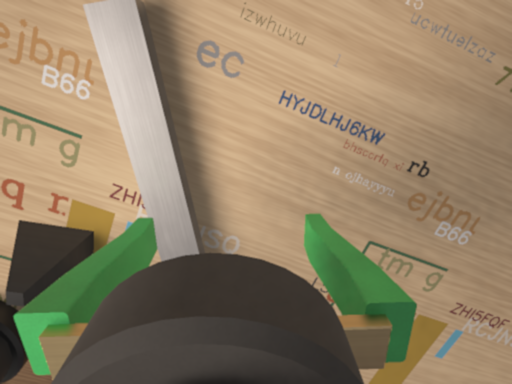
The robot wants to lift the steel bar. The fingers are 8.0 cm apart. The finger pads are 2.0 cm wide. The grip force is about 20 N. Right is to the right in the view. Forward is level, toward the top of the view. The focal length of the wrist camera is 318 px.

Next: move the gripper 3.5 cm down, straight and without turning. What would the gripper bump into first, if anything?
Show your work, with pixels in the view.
Path of the gripper's tip: [230, 232] to [232, 206]
Height above the table: 7.8 cm to 4.3 cm
Nothing is in the way.
Answer: Nothing
